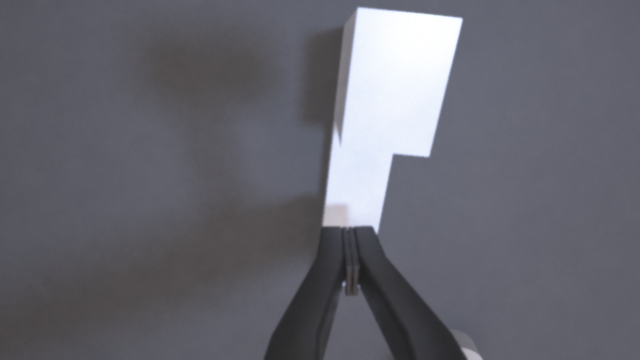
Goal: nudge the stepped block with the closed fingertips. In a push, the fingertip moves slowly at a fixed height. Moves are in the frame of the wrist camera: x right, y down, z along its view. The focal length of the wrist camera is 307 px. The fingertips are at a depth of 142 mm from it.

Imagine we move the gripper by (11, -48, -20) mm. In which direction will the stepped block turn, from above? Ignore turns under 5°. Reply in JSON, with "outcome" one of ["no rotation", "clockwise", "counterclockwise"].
{"outcome": "no rotation"}

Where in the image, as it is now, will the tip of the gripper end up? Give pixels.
(378, 128)

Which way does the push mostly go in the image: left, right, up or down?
up
